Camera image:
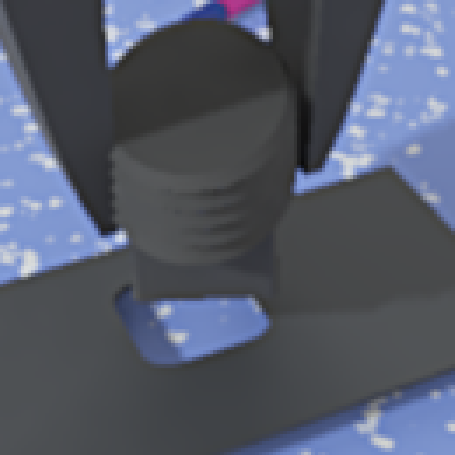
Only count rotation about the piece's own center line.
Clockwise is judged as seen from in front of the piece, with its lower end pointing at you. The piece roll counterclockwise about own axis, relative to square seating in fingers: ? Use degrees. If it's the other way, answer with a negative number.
+24
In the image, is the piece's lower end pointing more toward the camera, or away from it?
away
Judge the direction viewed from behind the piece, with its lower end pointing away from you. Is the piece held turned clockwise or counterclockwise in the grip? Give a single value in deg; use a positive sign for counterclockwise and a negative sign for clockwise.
-24
